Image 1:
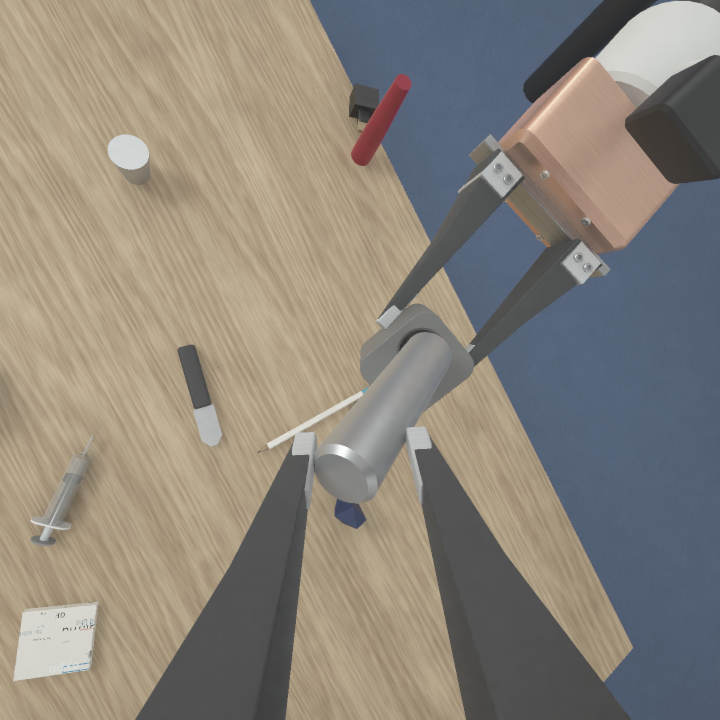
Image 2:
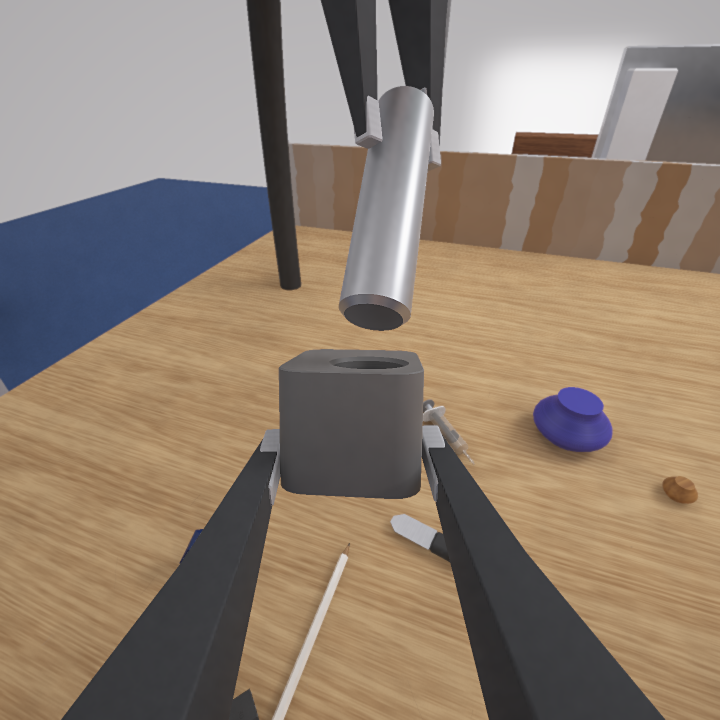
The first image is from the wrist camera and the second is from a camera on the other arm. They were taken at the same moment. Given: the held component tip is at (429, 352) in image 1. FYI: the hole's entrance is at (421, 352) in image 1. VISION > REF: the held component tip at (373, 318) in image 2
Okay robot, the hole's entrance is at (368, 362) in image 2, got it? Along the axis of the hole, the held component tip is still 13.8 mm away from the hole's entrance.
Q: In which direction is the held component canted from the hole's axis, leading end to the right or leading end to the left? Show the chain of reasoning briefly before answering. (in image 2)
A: Leading end at (373, 318)
50 mm back along its center line: (393, 186)
If it were straight, that would be at (375, 140)
The difference has a component of 20.4 px to the right
At about 3.22 px/mm, that's 20.4 / 3.22 = 6.3 mm
Its rear end leans asin(6.3 / 50) = 7° that way, so its leading end points to the left
Answer: Left

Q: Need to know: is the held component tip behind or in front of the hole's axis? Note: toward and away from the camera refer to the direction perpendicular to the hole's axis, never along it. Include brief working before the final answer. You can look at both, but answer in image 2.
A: Image 2: leading end at (373, 318), hole at (368, 362)
Image 1: leading end at (429, 352), hole at (421, 352)
Let g be the gap along the axis, d the offset away from image 2's camera, and s the offset to the right in image 2
s ≈ 1.2 mm
In image 2 it looks 13.1 mm out along the axis: 0.99 g + 0.16 d = 13.1
In image 1 it looks 3.1 mm across the axis (right is positive): -0.98 d - 0.19 s = 3.1
Solving: g = 13.8 mm, d = -3.4 mm
Answer: In front

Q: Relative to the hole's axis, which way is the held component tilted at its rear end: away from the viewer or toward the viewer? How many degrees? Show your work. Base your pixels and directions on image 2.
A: If it were straight, the held component would be seen about 87° from end-on
It's seen about 116° from end-on
Its rear end leans 116 - 87 = 29° away from the viewer, so its leading end points toward the viewer
Answer: Away, 29°
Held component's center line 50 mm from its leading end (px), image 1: (388, 410)
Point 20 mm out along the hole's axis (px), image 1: (428, 362)
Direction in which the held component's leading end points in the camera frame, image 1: [0.44, -0.42, 0.79]
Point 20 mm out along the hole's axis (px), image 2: (369, 297)
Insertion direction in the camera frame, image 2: [-0.01, 0.99, 0.12]
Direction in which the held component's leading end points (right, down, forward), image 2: [-0.15, 0.92, -0.36]
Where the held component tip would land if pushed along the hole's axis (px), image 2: (372, 364)
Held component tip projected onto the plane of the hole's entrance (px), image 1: (425, 345)

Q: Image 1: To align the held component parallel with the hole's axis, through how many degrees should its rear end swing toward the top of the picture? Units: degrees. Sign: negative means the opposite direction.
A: 13
